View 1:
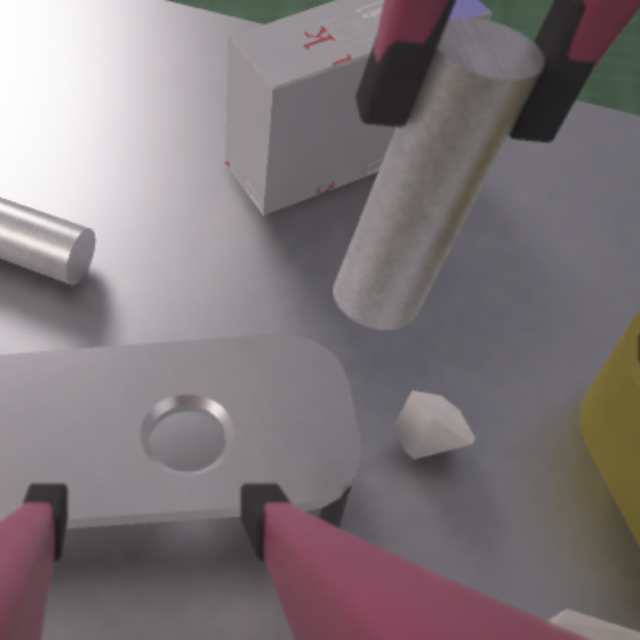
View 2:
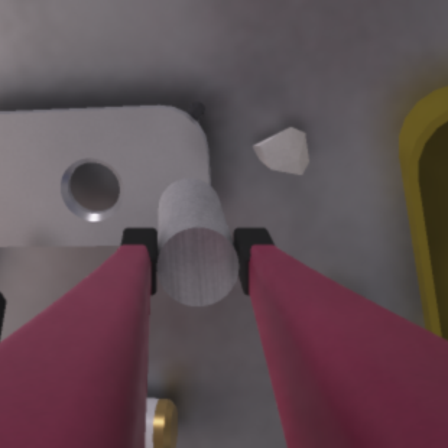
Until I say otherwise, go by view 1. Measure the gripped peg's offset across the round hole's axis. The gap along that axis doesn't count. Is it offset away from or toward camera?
Away
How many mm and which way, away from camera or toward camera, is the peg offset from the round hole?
13 mm away from the camera.
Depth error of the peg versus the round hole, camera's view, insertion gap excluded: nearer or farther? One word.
farther
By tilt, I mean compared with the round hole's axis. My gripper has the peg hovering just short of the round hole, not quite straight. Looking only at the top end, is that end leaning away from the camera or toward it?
Away from the camera.
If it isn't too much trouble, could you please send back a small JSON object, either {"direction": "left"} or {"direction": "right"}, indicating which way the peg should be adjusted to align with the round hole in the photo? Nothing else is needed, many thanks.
{"direction": "left"}
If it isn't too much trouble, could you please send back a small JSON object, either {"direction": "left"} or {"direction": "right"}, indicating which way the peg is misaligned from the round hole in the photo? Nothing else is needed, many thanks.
{"direction": "right"}
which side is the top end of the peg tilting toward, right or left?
right
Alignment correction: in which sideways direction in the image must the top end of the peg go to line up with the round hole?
Left
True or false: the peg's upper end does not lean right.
false
